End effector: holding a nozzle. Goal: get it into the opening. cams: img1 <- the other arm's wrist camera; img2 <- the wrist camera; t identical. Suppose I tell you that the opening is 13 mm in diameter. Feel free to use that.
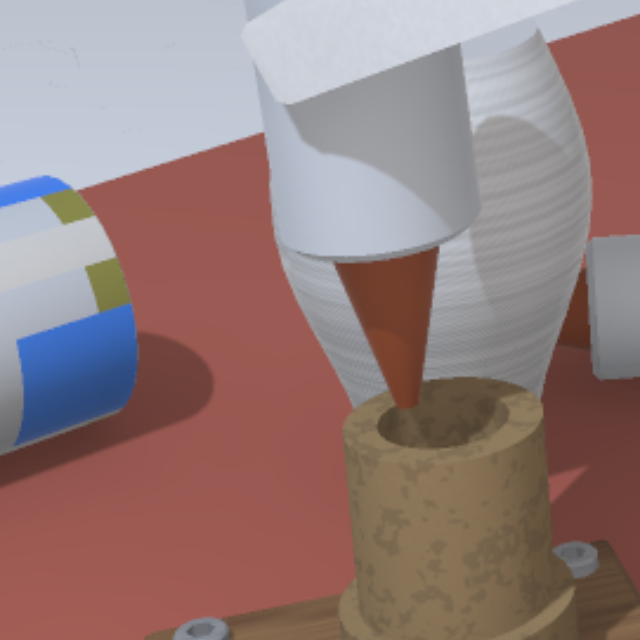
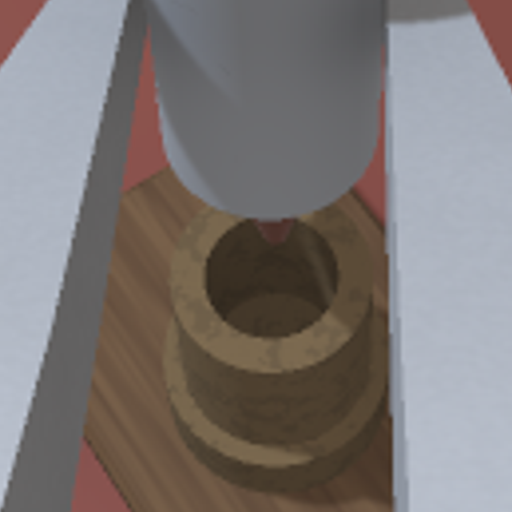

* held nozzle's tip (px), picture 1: (407,403)
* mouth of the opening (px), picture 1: (443,419)
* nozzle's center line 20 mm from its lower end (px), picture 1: (380,214)
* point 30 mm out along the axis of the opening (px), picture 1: (420,131)
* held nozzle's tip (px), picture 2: (275,233)
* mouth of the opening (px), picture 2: (271,275)
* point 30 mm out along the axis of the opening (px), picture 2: (262,121)
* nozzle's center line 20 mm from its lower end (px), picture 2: (270,121)
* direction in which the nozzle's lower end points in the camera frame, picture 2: [0.04, 0.62, 0.78]
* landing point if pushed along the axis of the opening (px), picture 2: (275,238)
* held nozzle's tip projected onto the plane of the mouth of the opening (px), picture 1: (408,414)
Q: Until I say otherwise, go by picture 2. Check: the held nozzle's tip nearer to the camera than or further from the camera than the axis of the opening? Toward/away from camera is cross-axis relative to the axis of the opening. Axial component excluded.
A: further
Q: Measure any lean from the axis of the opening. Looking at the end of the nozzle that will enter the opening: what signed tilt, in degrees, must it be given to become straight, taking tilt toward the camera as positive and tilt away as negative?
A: -3°
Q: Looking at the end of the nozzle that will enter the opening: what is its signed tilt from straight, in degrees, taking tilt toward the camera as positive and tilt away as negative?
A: 3°
